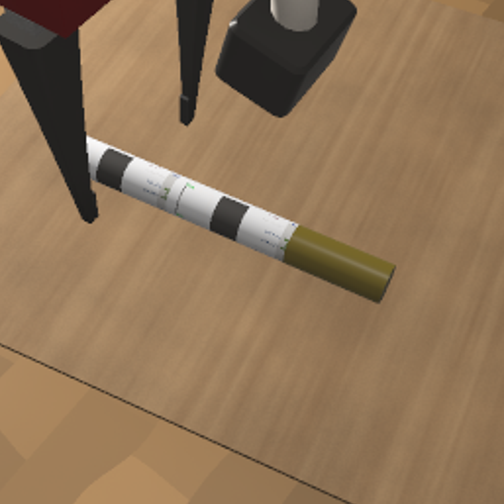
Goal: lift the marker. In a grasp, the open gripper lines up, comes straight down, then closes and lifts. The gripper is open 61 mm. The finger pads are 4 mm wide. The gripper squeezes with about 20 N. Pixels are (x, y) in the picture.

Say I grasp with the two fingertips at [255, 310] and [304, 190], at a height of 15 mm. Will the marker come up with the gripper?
No.
